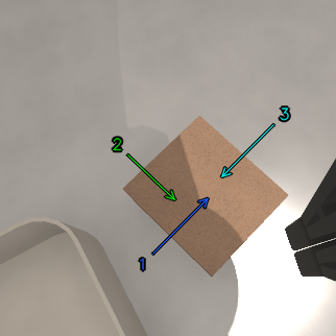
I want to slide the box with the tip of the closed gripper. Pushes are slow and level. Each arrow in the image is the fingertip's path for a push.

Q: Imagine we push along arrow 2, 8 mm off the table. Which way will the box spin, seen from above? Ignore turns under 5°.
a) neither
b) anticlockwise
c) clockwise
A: b
